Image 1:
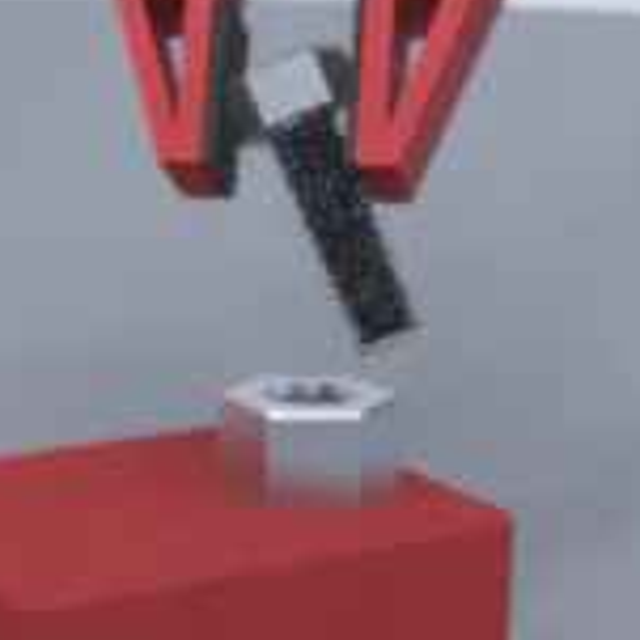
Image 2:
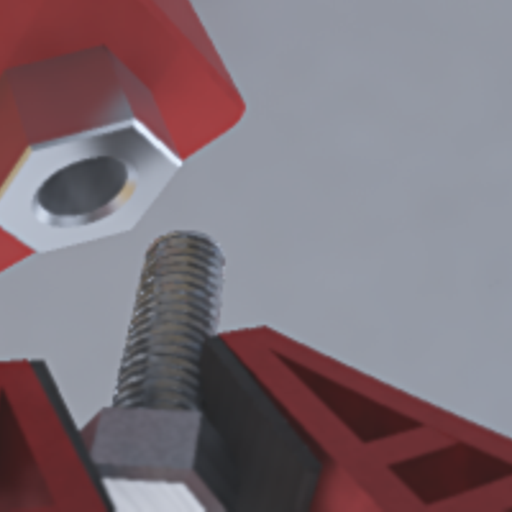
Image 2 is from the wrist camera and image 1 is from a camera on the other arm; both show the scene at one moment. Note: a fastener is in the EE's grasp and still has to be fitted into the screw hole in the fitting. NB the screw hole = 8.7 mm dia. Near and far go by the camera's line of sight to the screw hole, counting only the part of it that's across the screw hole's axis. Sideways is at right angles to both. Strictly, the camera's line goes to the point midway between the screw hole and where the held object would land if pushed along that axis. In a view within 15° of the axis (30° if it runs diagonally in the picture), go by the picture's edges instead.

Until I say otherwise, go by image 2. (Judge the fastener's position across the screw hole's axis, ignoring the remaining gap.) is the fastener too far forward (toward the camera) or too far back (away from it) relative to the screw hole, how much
too far back, 7.2 mm
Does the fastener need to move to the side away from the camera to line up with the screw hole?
No
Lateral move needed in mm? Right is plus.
-6.5 mm
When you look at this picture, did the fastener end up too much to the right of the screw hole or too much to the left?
right
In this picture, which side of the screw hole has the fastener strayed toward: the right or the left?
It has strayed toward the right.
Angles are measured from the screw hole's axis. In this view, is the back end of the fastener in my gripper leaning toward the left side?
Yes
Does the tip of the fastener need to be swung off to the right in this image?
No.
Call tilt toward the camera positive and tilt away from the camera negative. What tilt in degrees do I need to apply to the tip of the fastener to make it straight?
+22°
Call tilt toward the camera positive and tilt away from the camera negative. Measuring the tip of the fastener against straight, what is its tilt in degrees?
-22°
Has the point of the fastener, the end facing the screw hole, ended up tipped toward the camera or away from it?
Away from it
